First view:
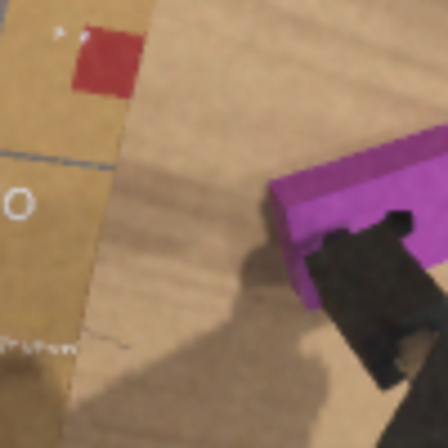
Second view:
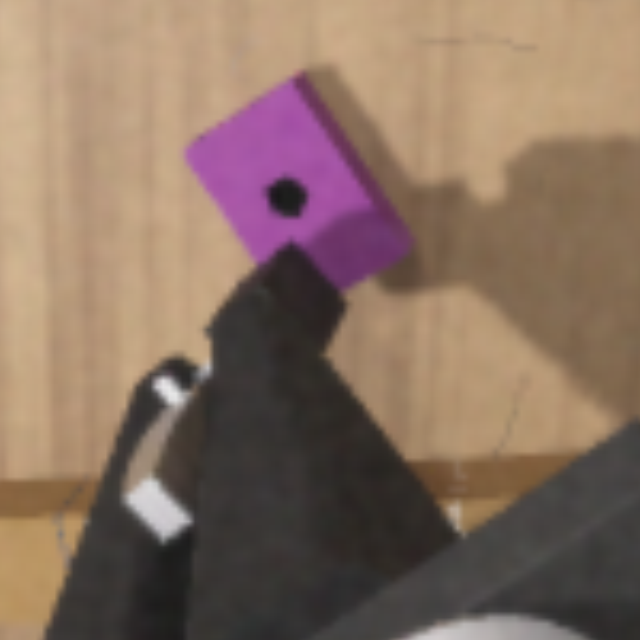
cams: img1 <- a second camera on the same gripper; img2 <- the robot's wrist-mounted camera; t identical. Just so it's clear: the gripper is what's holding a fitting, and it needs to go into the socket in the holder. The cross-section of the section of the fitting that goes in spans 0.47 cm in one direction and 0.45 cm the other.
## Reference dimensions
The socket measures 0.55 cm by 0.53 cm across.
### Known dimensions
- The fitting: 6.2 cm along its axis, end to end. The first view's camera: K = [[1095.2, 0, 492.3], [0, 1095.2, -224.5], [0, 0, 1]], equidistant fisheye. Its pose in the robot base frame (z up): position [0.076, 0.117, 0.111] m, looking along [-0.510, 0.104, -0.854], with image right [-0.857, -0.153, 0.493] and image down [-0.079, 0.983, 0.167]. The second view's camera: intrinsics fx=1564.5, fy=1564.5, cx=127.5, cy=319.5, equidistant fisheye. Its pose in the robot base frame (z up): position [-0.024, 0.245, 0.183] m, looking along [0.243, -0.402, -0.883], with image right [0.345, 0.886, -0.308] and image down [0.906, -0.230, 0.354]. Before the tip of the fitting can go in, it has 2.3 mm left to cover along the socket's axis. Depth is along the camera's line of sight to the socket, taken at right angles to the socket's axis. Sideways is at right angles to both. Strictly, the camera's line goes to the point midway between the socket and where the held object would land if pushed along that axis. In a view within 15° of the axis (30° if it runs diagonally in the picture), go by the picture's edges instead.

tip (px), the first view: (334, 240)
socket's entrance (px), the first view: (396, 226)
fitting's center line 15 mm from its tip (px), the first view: (385, 307)
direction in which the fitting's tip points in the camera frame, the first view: [-0.49, -0.17, 0.85]
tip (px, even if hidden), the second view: (304, 276)
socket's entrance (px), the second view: (286, 197)
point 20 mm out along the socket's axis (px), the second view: (248, 248)
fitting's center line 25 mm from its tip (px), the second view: (257, 352)
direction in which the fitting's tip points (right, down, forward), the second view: [0.31, -0.35, 0.88]
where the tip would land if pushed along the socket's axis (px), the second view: (308, 270)
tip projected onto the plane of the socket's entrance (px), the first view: (327, 231)
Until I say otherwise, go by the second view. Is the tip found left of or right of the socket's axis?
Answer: right
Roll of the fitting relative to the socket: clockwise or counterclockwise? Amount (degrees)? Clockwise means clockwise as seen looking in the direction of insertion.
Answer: Hard to tell from this view: probably between 9° clockwise and 26° counterclockwise. A closer look or another angle would help.
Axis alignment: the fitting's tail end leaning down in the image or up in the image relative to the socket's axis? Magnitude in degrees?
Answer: 0°
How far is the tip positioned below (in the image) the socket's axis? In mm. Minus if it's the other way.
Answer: +9.2
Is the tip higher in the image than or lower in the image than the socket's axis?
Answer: lower
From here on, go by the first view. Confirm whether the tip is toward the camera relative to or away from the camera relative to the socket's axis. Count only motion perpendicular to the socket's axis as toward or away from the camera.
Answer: toward
